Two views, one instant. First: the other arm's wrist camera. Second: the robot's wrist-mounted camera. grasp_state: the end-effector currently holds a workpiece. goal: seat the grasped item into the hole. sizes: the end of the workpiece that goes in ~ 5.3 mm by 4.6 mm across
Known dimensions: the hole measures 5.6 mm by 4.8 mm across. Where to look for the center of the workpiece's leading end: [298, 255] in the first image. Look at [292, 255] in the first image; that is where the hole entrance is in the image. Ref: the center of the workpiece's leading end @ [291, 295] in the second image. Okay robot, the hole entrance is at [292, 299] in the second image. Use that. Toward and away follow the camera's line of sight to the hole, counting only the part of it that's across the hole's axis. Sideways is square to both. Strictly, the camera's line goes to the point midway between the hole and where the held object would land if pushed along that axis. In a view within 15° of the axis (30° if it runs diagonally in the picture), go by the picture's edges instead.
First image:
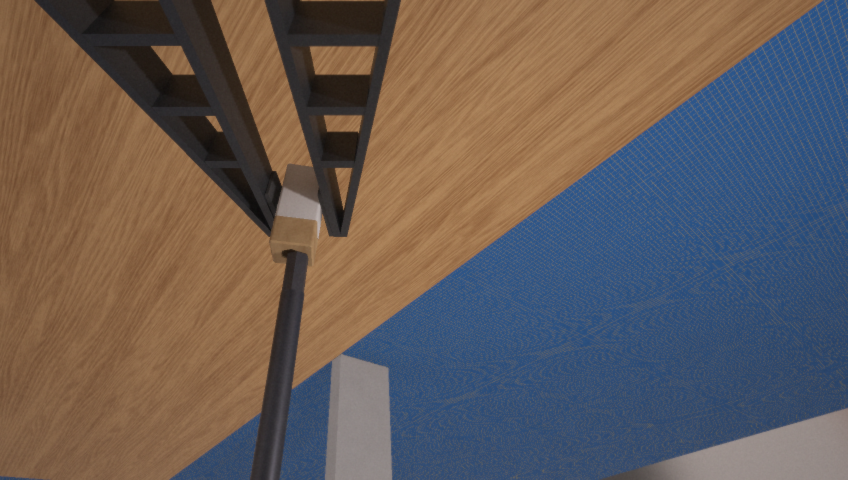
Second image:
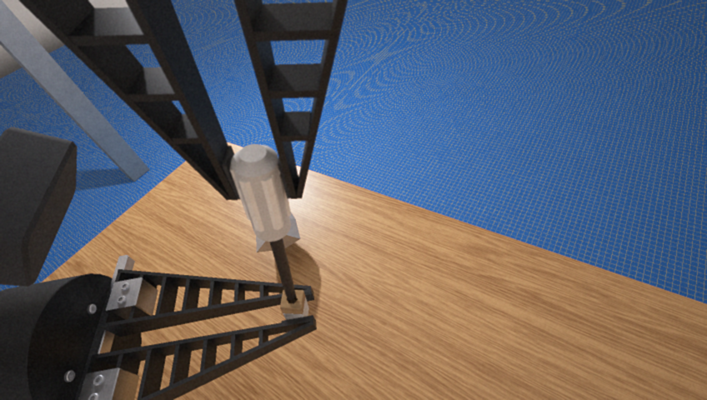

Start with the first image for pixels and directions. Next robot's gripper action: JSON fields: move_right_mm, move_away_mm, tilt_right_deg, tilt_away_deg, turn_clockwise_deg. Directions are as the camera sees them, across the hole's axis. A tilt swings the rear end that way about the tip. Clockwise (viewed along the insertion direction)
{"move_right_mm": -1.4, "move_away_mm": 0.9, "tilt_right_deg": -2, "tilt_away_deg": -2, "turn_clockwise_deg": 4}

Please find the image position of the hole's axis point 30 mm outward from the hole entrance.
[266, 381]

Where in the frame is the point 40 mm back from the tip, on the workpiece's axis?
[271, 436]

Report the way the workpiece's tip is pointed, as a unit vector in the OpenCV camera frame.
[-0.01, -0.87, 0.49]

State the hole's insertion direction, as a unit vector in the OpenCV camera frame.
[0.01, -0.85, 0.53]

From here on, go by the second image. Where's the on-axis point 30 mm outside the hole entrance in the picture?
[281, 272]

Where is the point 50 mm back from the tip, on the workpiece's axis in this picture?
[277, 243]

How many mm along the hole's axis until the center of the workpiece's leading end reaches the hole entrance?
0.2 mm

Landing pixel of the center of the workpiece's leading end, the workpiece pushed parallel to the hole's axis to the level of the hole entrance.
[291, 296]

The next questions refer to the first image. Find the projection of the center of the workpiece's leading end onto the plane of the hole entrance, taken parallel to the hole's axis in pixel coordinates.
[298, 254]

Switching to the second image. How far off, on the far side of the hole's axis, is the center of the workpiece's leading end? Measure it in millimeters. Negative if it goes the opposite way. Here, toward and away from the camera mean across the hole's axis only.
1.7
